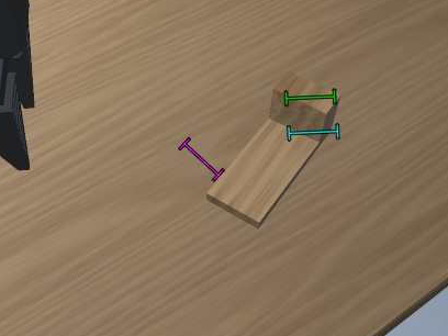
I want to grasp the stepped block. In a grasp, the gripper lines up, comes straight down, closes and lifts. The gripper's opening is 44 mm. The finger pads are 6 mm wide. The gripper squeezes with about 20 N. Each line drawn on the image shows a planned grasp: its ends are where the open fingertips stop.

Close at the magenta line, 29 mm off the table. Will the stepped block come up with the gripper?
No.
